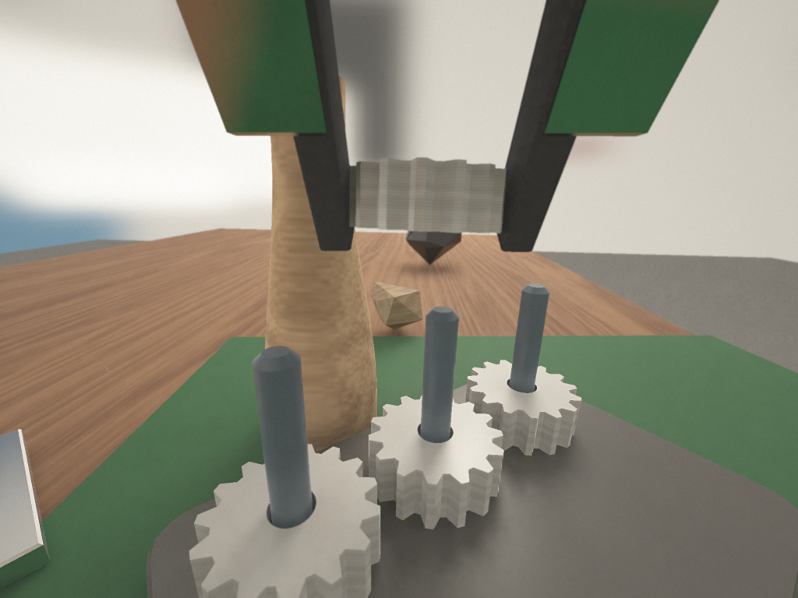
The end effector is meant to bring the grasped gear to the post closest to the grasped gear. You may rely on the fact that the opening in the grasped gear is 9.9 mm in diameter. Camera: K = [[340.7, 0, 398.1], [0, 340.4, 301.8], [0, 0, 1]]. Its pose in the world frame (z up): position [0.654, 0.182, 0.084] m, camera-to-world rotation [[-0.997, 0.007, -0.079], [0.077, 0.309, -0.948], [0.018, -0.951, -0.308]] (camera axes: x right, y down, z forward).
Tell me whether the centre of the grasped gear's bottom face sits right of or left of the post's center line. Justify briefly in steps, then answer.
Bottom at (424, 229), post at (442, 309)
Gap along the axis ≈ 18.4 mm
Pushed straight on, it lands at (421, 300)
Its miss has a component of 21.7 px left
Scale that way ≈ 3.97 px/mm
Offset = 21.7 / 3.97 = 5.5 mm
So: left
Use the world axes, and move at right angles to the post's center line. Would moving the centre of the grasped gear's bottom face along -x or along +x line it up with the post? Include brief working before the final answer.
Move right ≈ 5.5 mm, along [-0.98, 0.18, 0.00]
Move farther from the camera ≈ -6.4 mm, along [-0.18, -0.98, 0.00]
x: 5.5 × -0.98 + -6.4 × -0.18 = -4.2 mm
So: -x
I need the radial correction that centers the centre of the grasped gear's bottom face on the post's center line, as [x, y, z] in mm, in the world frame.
[-4.2, 7.3, 0.0]
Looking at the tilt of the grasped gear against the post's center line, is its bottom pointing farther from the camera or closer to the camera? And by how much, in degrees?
closer, 4°
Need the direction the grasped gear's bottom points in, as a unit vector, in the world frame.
[0.03, 0.07, -1.00]
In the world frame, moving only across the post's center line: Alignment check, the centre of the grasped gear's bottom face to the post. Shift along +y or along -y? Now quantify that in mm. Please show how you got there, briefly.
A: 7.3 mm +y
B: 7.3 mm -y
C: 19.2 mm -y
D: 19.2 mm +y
Move right ≈ 5.5 mm, along [-0.98, 0.18, 0.00]
Move farther from the camera ≈ -6.4 mm, along [-0.18, -0.98, 0.00]
y: 5.5 × 0.18 + -6.4 × -0.98 = 7.3 mm
So: A
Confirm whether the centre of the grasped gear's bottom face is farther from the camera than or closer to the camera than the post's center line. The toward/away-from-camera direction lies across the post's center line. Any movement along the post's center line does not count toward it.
farther
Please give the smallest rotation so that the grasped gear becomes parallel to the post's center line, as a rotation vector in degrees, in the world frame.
[-4, 1, 0]
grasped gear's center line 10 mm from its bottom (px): (426, 186)
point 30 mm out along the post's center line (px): (450, 178)
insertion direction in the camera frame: [-0.02, 0.95, 0.31]
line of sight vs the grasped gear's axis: 89°
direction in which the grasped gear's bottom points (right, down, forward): [-0.04, 0.97, 0.24]
